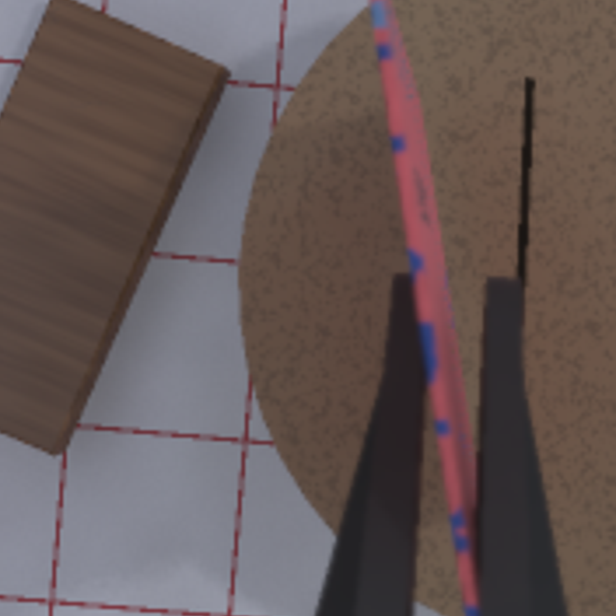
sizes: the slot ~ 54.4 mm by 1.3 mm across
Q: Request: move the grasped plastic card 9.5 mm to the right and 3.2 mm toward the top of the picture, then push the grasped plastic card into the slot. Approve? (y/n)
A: No. Twist the grasped plastic card 11° clockwise, as seen from its tail end. Then make that move, and guide it straight in.

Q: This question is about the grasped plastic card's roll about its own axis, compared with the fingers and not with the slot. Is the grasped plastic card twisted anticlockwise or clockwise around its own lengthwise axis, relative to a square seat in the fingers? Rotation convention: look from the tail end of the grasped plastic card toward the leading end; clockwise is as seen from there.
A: anticlockwise

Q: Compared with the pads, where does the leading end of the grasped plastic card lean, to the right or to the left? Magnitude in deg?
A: 1° right
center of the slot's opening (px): (521, 285)
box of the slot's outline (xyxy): [507, 85, 534, 483]
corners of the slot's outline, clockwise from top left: (525, 85), (534, 86), (517, 483), (507, 483)
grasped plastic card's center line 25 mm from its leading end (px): (444, 313)
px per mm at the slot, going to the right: 7.6
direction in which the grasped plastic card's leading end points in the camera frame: [-0.02, -0.05, 1.00]

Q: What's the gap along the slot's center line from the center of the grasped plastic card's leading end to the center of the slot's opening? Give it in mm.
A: Unclear when looking along the axis: roughly 0 to 16 mm. A look from the side would help.
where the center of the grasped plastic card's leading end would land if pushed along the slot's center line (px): (448, 309)
